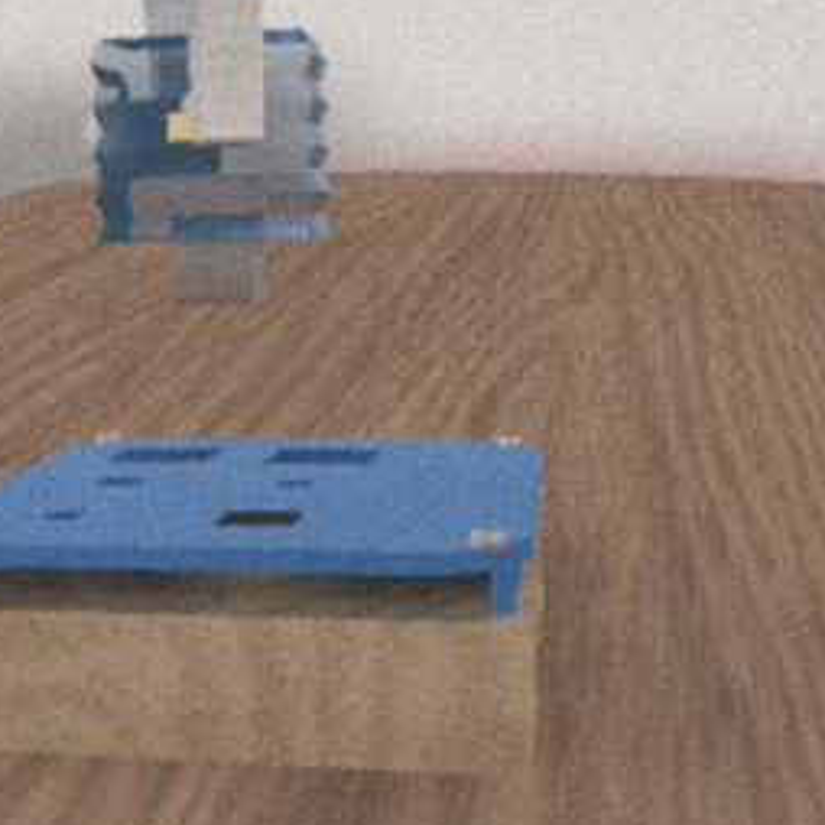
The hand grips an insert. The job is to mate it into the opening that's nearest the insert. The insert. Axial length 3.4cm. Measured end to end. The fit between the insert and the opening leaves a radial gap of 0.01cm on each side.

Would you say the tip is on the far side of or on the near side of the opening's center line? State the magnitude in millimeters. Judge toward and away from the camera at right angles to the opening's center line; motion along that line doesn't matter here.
Unclear from this view: somewhere between 6.0 mm to the near side and 4.0 mm to the far side. A closer look or another angle would help.
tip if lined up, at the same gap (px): (254, 300)
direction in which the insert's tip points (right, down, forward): [0.03, 0.95, 0.32]
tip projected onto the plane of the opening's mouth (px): (226, 517)
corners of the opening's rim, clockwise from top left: (211, 524), (229, 510), (305, 511), (291, 526)

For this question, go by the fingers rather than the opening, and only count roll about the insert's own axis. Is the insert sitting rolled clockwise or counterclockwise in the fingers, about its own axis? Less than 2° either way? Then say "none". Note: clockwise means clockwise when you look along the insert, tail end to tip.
clockwise
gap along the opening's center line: 28.4 mm
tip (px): (220, 301)
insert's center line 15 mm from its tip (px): (216, 185)

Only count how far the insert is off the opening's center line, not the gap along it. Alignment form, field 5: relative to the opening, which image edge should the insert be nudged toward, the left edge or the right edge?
Right edge

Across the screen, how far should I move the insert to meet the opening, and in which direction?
4.3 mm to the right
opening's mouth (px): (259, 517)
